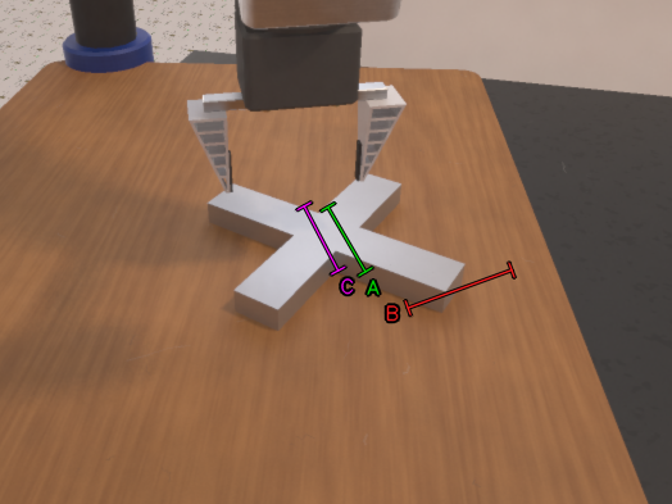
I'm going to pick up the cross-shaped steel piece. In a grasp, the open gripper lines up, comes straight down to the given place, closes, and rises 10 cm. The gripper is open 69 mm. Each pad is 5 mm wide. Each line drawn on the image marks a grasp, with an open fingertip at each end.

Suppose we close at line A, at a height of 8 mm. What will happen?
A finger hits the cross-shaped steel piece on the way in.
